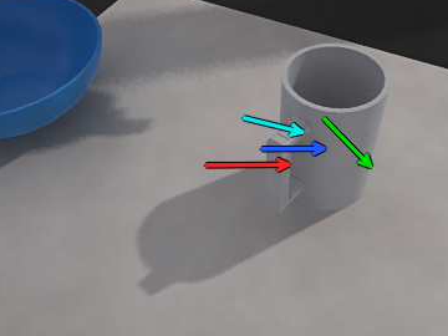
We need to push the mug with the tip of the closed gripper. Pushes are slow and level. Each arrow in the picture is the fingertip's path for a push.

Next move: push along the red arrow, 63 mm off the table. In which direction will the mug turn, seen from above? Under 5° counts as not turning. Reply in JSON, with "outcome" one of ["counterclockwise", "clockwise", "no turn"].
{"outcome": "counterclockwise"}
